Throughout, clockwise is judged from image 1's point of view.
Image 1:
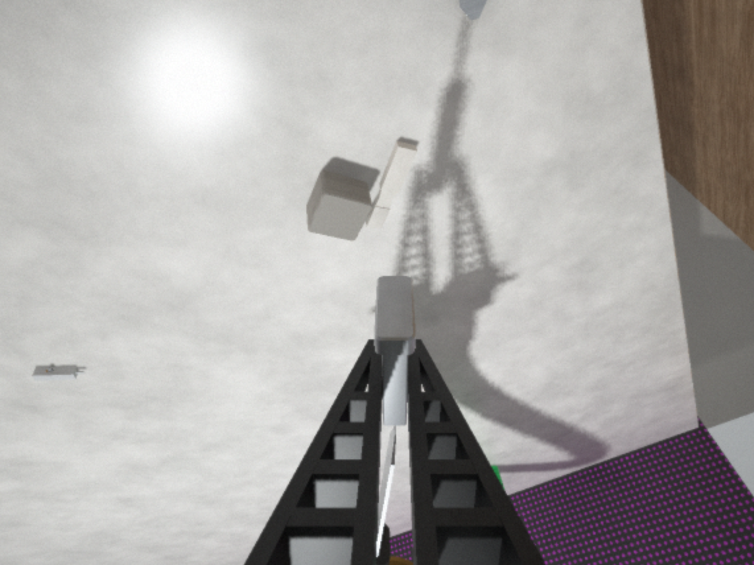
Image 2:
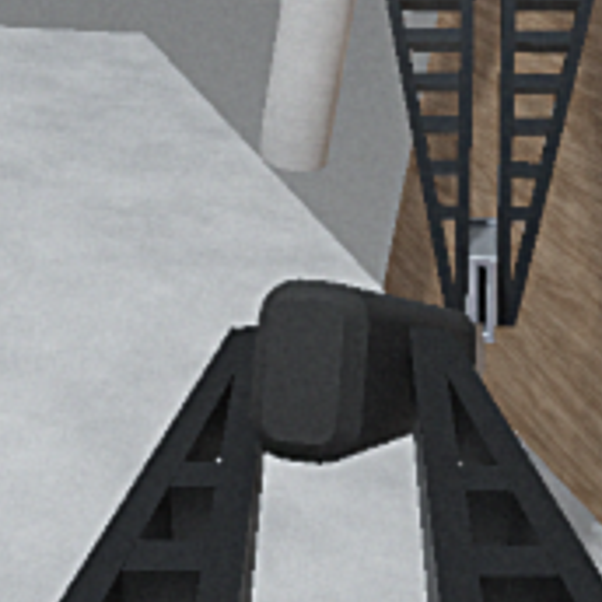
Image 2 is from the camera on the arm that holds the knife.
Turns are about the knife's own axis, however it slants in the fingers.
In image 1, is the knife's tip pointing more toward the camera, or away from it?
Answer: Toward
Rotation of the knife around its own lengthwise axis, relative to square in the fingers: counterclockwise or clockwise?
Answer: Counterclockwise
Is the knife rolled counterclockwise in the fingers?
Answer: Yes
